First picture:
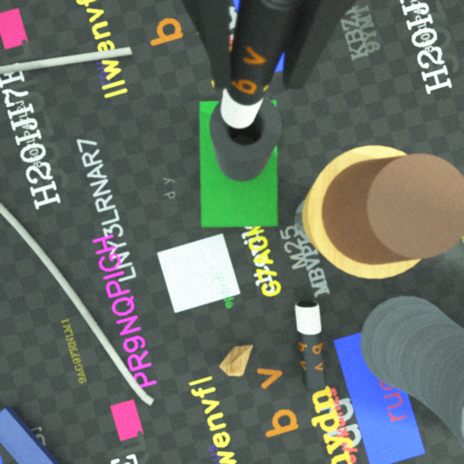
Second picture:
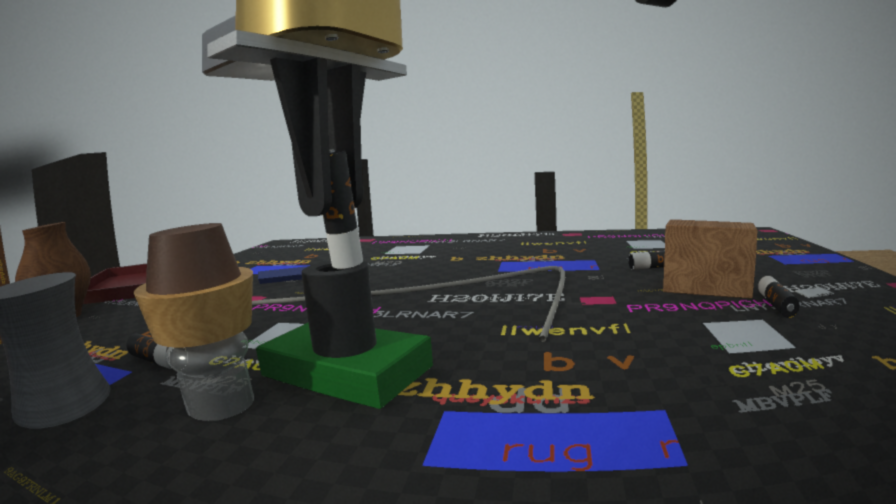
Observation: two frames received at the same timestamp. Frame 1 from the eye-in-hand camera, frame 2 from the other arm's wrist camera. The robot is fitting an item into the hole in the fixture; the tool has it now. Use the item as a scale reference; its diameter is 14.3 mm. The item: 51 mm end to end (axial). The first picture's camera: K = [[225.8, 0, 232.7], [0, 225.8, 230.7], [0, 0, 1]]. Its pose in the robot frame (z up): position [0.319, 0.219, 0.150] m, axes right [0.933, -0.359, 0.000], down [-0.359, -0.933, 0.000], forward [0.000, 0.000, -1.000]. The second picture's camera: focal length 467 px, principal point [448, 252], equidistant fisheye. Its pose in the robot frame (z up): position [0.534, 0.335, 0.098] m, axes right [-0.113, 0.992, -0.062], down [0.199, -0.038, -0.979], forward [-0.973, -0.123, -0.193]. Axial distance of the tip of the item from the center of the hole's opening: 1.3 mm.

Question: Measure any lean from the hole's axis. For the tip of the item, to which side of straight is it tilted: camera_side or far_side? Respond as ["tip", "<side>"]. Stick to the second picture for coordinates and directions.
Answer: ["tip", "far_side"]
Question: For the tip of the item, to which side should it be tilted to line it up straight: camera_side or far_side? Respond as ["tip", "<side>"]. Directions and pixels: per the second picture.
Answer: ["tip", "camera_side"]
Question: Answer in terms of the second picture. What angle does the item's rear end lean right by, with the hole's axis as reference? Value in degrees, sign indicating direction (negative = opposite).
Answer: -4
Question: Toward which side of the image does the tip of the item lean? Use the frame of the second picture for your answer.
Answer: Right
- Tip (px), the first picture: [238, 111]
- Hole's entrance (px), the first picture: [245, 125]
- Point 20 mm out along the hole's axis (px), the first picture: [248, 97]
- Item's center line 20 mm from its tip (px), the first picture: [248, 78]
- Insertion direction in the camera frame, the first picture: [0.00, 0.00, 1.00]
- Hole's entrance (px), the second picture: [334, 267]
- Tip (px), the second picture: [347, 263]
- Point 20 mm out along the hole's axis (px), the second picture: [330, 223]
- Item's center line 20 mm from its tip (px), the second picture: [340, 220]
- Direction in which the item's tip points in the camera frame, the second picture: [0.10, 0.94, 0.33]
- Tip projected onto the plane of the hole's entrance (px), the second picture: [348, 266]
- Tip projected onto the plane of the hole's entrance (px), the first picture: [238, 113]
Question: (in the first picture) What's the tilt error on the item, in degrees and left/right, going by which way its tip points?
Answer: 8° left
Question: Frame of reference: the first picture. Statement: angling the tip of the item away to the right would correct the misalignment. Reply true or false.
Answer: true
